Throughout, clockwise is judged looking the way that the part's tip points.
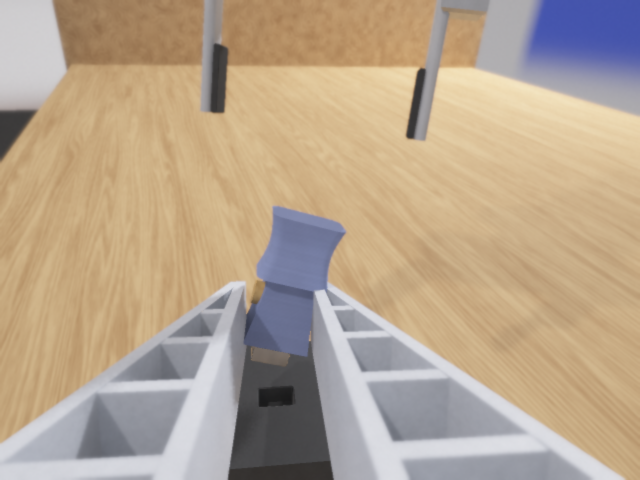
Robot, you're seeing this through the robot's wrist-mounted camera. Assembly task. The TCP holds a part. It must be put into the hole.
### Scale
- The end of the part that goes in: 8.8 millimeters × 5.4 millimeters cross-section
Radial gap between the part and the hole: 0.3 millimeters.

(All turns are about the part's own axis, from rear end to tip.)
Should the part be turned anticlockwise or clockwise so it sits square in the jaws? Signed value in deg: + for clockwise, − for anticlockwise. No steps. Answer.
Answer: 2
